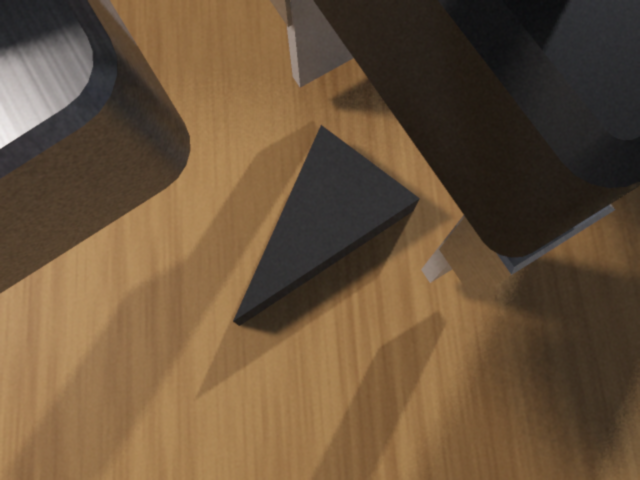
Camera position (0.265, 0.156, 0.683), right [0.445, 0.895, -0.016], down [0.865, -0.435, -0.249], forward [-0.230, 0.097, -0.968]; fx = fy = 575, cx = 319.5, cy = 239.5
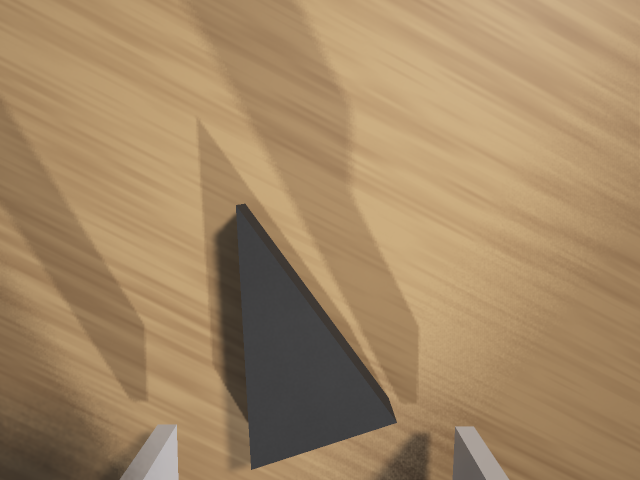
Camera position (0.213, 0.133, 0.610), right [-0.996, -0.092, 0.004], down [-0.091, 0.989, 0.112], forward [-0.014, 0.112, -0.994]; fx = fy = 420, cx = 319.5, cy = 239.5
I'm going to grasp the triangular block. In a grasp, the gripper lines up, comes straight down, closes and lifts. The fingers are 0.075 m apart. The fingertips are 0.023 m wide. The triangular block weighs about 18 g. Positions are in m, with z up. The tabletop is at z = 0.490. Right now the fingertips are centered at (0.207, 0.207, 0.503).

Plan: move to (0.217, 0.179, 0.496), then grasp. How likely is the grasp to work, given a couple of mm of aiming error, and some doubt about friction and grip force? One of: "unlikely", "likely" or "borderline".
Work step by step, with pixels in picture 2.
Open fingertips: (157, 351) and (422, 353)
Their height above the table: 0.006 m
Way in: clear.
The fingers overlap it by 0.008 m from their tips.
Width at the pads: 0.033 m
Once gripped, the pads press on it about 15° from head-on.
Weight: about 18 g
Center of mass: (297, 359), 0.002 m horizontally from the middle of where it's gripped
The pads can hold that.
Answer: likely

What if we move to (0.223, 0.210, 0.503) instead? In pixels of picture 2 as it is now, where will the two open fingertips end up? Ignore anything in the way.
(118, 468) and (392, 470)
